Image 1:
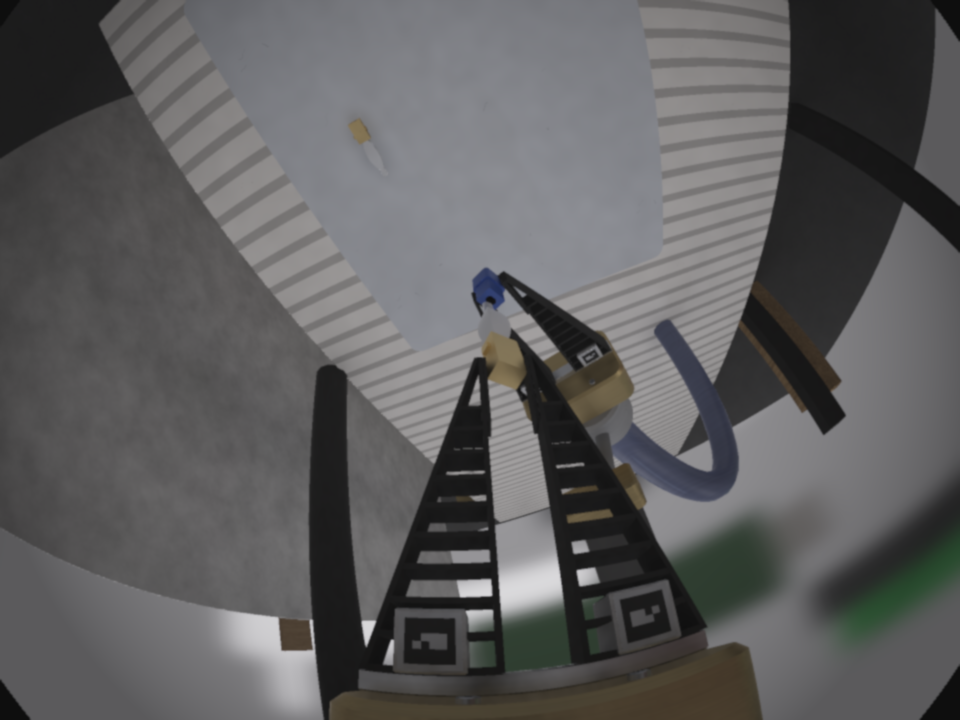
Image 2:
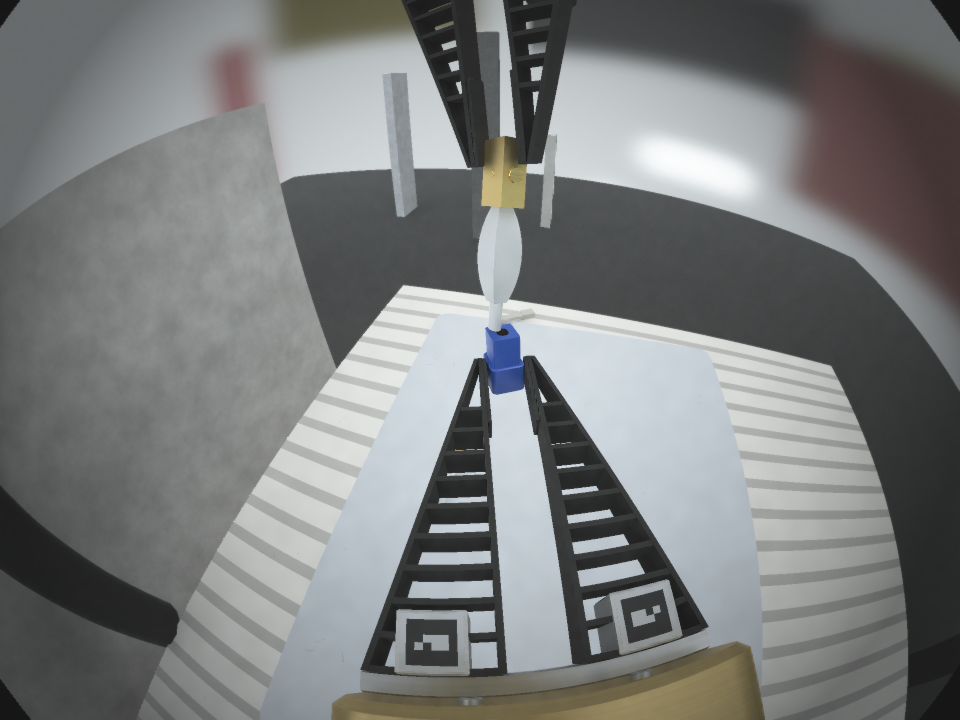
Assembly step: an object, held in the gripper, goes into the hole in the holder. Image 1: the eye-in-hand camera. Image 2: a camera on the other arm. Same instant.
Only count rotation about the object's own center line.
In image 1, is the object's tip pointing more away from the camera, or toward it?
Away

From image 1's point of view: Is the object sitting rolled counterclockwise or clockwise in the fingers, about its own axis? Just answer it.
Clockwise
